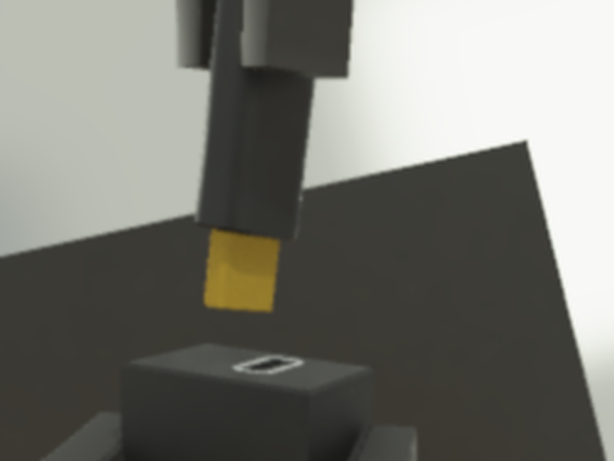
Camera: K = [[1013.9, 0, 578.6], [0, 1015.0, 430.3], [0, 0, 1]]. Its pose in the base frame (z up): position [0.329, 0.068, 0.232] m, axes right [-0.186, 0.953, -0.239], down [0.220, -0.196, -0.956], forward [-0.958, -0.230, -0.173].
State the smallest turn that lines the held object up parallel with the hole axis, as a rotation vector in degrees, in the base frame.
[3, 5, -2]
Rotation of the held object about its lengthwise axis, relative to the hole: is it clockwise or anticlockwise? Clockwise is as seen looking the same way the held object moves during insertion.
clockwise
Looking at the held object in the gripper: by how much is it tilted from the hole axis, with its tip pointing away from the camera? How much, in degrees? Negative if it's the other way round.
-4
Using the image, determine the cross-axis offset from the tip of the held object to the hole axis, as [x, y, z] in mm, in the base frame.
[-2.2, 3.9, -1.4]
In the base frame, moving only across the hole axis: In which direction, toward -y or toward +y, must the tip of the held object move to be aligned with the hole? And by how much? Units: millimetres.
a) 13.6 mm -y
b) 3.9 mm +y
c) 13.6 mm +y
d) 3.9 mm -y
b
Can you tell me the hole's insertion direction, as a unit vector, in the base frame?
[0.00, -0.34, -0.94]
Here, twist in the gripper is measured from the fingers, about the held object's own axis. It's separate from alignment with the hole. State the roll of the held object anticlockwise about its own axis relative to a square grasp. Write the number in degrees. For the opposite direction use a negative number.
13
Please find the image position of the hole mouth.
(269, 365)
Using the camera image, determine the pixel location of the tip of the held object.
(238, 308)
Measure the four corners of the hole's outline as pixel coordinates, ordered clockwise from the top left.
(236, 368), (273, 358), (299, 362), (264, 372)
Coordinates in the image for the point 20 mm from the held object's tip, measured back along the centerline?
(253, 174)
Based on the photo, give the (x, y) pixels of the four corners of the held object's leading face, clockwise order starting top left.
(201, 304), (255, 308), (273, 312), (219, 308)
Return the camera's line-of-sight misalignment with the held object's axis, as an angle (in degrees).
85°
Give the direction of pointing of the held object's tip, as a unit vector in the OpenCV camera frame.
[-0.16, 0.97, 0.16]
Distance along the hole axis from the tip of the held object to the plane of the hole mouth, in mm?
8.5 mm
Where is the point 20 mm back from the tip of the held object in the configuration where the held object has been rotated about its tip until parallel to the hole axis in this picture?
(240, 172)
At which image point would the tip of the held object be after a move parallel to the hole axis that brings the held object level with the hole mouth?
(237, 363)
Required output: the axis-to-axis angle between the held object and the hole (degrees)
6°
